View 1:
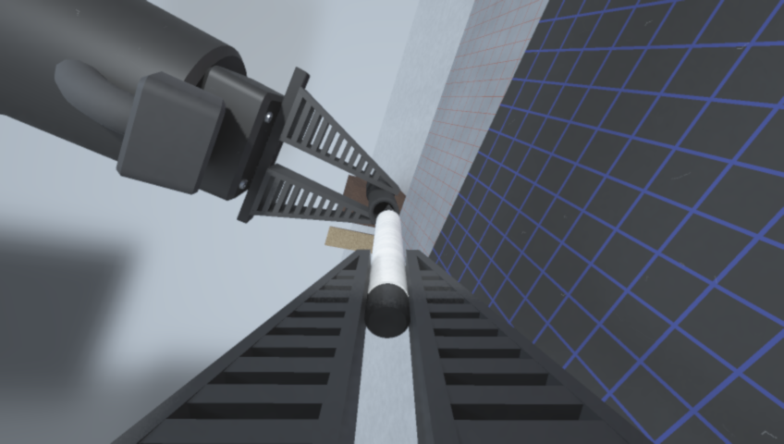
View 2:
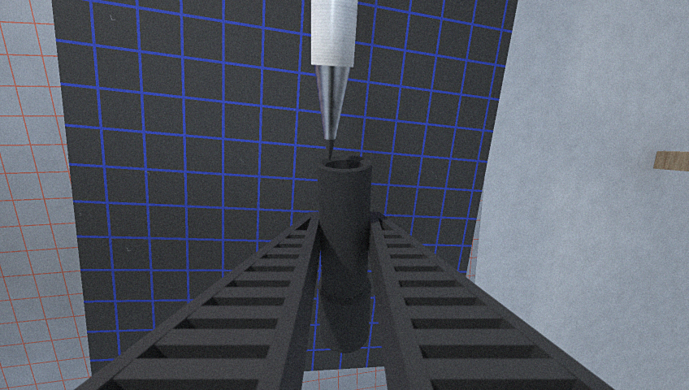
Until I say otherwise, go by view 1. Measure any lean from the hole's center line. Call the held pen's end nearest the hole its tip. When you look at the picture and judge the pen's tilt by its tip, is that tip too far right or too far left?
The tip is too far right.
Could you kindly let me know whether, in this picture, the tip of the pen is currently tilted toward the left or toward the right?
The tip is tilted toward the right.
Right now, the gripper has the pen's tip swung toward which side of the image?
Right
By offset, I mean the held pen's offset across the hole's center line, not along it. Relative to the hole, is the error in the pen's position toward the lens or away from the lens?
Toward the lens
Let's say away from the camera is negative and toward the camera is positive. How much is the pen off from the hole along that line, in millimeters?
+3.2 mm
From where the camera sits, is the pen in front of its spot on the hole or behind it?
in front
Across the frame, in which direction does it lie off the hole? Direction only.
right
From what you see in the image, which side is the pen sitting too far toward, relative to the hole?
The right
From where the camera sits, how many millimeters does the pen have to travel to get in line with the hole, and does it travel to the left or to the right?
3.1 mm, to the left
